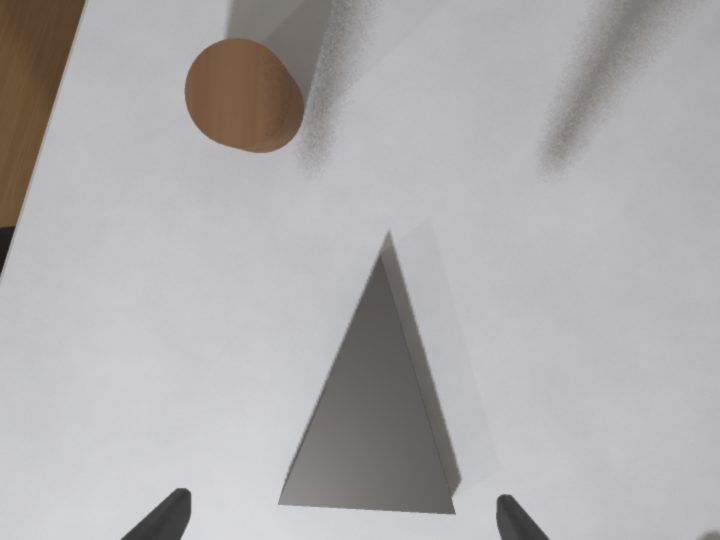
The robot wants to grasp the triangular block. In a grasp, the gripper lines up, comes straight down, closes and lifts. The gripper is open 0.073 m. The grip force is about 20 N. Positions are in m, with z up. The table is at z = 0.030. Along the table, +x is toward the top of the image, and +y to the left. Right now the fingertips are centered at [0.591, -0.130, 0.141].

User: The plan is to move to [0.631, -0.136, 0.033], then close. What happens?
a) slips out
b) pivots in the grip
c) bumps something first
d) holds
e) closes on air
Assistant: d
